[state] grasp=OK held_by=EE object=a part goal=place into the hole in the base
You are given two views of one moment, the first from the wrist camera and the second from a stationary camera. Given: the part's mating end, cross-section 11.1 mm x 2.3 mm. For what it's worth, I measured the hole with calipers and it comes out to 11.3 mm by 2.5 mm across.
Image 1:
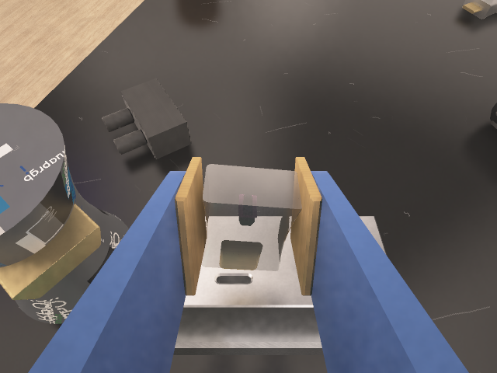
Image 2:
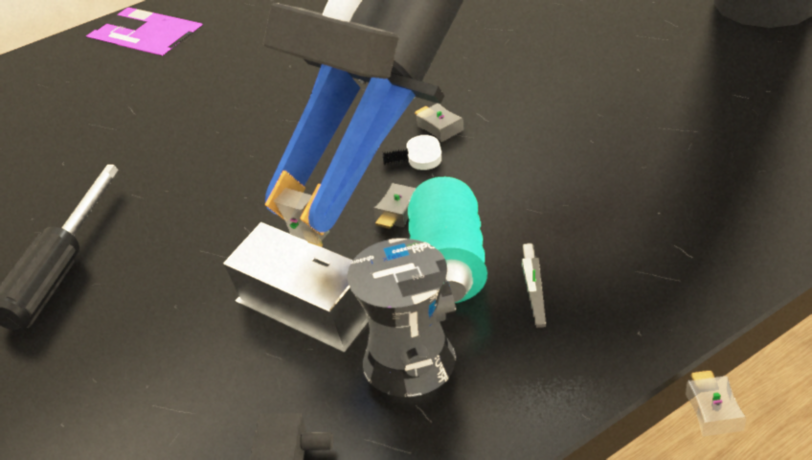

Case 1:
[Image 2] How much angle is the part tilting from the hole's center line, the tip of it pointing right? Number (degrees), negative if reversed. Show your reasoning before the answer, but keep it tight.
Tip at (315, 243)
30 mm back along its center line: (296, 205)
If it were straight, that would be at (301, 206)
The difference has a component of 4.5 px left
At about 1.9 px/mm, that's 4.5 / 1.9 = 2.4 mm
Its rear end leans asin(2.4 / 30) = 5° that way, so its tip points right
Answer: 5
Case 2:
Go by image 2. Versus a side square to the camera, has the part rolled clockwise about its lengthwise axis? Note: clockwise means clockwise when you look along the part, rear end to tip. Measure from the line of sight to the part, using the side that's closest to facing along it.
no
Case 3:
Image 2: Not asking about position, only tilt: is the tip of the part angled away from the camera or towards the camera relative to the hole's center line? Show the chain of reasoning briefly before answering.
If it were straight, the part would be seen about 44° from end-on
It's seen about 49° from end-on
Its rear end leans 49 - 44 = 5° away from the camera, so its tip points towards the camera
Answer: towards
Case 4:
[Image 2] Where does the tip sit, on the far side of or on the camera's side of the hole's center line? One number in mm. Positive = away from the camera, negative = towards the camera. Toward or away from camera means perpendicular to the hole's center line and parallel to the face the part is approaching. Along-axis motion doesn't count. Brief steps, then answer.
Image 2: tip at (315, 243), hole at (320, 261)
Image 1: tip at (238, 266), hole at (233, 278)
Let g be the gap along the axis, d the offset away from image 2's camera, and s the offset to the right in image 2
s ≈ 0.6 mm
In image 2 it looks 10.2 mm out along the axis: 0.68 g + 0.73 d = 10.2
In image 1 it looks 3.4 mm out along the axis: 0.44 g - 0.62 d - 0.65 s = 3.4
Solving: g = 12.2 mm, d = 2.6 mm
Answer: 2.6
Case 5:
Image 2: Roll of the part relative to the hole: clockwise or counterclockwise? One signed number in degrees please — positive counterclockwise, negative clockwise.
0
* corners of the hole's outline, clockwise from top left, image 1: (216, 275), (250, 275), (251, 282), (216, 282)
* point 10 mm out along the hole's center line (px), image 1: (232, 263)
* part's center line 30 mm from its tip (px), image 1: (250, 200)
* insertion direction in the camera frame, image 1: [0.00, 0.67, 0.74]
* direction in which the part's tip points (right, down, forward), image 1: [-0.12, 0.67, 0.73]
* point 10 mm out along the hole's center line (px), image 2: (316, 250)
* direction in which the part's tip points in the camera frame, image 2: [0.28, 0.69, 0.67]
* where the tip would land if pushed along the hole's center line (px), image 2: (320, 258)
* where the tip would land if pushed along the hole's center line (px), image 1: (238, 284)
